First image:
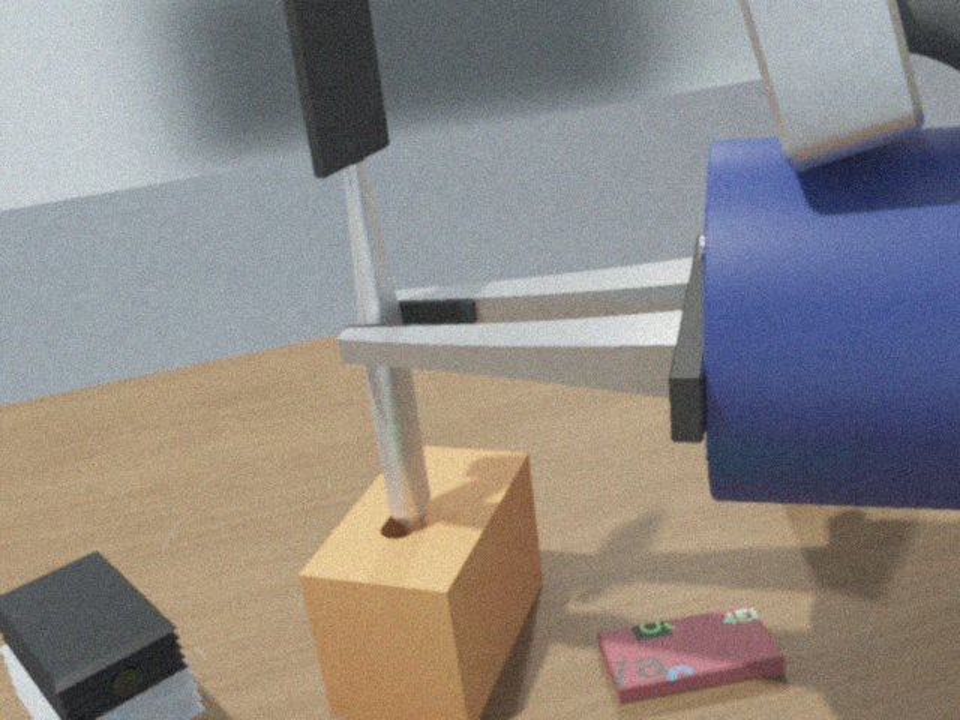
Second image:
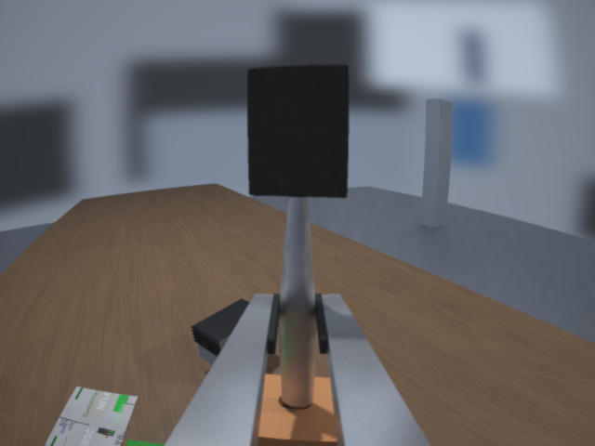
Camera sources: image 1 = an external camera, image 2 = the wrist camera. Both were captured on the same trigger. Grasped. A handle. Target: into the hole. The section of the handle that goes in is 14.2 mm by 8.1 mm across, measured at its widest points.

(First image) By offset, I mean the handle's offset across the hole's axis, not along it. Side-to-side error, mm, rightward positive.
2.6 mm

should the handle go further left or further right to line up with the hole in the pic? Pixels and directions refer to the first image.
further left

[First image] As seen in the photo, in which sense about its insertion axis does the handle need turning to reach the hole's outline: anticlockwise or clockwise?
anticlockwise

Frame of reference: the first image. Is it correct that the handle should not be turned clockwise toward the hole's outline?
Yes

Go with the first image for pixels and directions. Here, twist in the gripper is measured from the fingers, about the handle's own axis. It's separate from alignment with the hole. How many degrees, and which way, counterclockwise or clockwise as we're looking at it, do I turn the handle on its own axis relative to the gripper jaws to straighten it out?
8 degrees counterclockwise

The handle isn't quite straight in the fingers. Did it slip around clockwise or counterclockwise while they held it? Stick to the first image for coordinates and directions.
It slipped around clockwise, 8 degrees.

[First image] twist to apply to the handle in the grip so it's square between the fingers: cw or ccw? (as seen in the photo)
ccw
